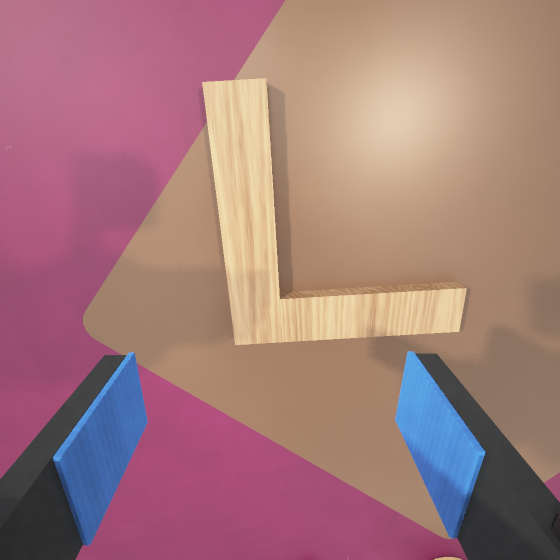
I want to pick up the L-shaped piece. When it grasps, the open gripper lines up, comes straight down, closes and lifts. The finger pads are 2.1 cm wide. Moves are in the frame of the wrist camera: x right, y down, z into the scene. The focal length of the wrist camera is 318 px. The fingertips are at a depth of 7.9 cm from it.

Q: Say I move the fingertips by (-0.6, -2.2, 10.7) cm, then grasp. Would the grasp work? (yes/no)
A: no
